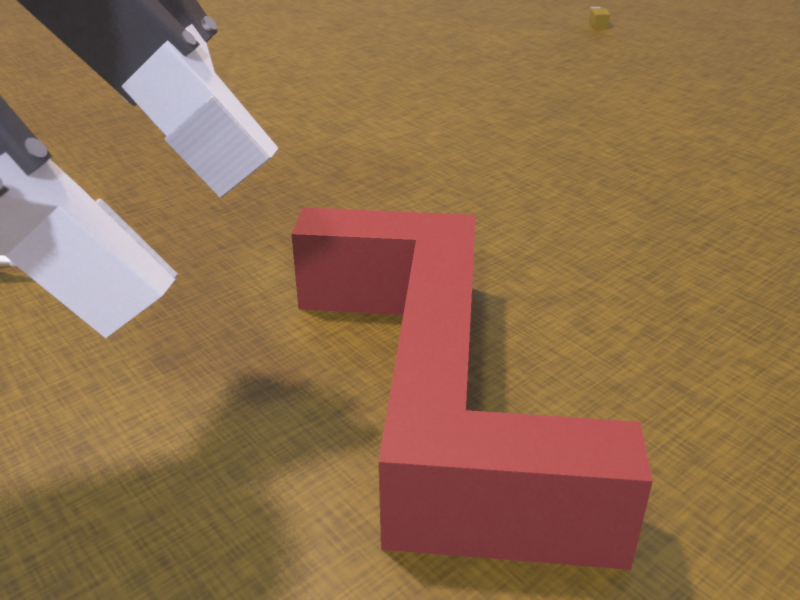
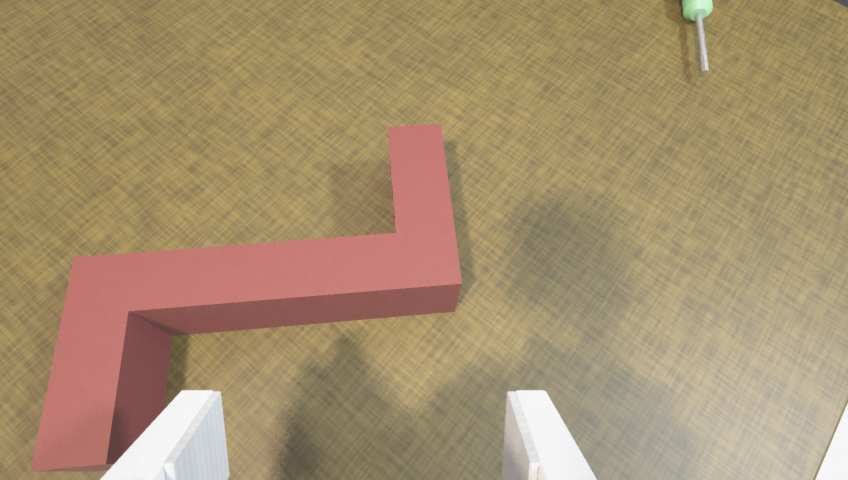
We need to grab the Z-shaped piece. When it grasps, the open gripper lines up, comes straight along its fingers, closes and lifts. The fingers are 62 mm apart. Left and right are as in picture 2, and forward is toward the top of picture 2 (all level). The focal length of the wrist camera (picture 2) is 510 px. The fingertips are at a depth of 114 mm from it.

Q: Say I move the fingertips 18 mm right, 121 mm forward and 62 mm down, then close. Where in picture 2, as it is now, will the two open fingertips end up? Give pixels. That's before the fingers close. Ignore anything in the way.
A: (360, 144) and (503, 145)

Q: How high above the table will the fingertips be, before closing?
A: 20 mm

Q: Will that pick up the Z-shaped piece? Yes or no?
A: Yes

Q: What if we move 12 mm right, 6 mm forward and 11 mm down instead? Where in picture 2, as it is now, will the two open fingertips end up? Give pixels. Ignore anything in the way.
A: (291, 410) and (541, 411)

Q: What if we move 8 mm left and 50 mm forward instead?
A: (225, 229) and (461, 231)

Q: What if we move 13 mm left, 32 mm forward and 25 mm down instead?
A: (227, 323) and (440, 324)
